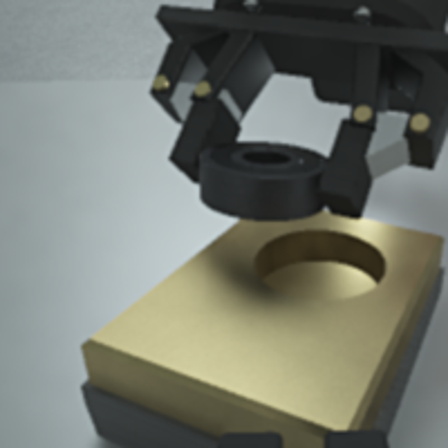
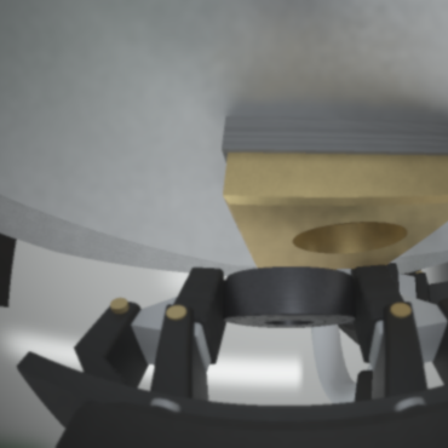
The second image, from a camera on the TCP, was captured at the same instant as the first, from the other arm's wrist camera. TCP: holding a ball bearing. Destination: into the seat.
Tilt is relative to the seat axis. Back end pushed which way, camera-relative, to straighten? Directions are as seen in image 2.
Away from the camera.

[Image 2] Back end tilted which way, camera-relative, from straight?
Toward the camera.

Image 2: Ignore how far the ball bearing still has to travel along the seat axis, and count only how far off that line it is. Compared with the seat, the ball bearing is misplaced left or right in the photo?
Left

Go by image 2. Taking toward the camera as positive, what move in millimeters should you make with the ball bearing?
-5.9 mm

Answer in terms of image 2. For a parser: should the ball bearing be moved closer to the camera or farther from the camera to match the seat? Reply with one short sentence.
It should be moved farther from the camera.

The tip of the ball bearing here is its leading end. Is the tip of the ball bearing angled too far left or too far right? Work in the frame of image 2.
Too far left

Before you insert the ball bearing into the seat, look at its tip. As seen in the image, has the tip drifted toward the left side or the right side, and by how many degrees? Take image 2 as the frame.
The left side, 2 degrees

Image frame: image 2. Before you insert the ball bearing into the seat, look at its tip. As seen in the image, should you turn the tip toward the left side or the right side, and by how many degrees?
The right side, 2 degrees
